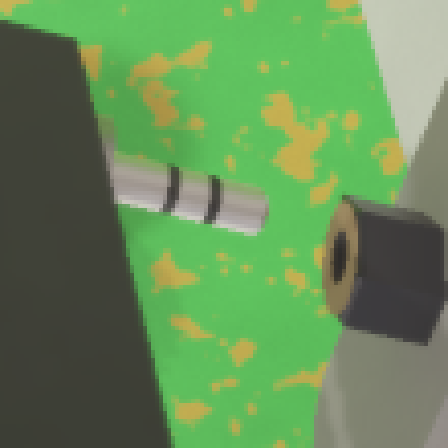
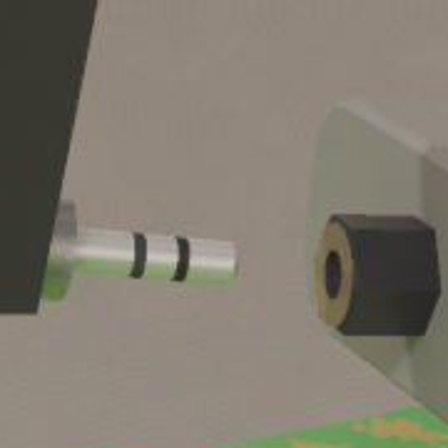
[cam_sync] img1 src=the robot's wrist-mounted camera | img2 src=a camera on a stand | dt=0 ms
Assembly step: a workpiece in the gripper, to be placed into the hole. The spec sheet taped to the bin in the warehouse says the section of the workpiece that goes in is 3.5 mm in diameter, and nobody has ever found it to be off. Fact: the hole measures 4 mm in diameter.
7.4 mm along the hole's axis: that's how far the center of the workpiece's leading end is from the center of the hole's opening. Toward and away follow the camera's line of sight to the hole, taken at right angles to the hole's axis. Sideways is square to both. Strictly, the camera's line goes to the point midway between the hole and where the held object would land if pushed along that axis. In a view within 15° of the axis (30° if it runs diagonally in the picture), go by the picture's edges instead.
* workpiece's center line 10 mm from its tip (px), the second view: (112, 253)
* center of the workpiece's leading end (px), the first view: (262, 212)
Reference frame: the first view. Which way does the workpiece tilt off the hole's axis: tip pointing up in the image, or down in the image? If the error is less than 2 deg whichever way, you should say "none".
none
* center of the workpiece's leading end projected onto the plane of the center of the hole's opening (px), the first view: (350, 233)
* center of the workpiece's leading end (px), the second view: (234, 264)
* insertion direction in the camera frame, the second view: [0.95, 0.01, 0.32]
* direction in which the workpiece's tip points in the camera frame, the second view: [0.96, 0.08, 0.27]
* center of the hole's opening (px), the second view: (333, 274)
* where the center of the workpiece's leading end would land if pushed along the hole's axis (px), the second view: (322, 265)
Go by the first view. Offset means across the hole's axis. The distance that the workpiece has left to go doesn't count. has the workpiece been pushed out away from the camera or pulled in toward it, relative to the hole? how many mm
pulled in toward the camera, 1.8 mm
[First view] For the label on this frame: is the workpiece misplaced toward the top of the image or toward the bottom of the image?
Top
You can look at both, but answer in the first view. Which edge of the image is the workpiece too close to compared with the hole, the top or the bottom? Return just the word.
top
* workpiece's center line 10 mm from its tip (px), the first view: (146, 183)
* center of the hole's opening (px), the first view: (339, 257)
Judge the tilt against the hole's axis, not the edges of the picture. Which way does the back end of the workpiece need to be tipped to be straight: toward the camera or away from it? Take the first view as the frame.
The back end needs to be tipped away from the camera.
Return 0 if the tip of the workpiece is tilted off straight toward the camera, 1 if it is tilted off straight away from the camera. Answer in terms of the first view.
1
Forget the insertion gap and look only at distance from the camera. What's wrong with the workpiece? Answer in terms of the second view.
Too far from the camera.
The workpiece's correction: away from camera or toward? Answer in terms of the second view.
Toward the camera.
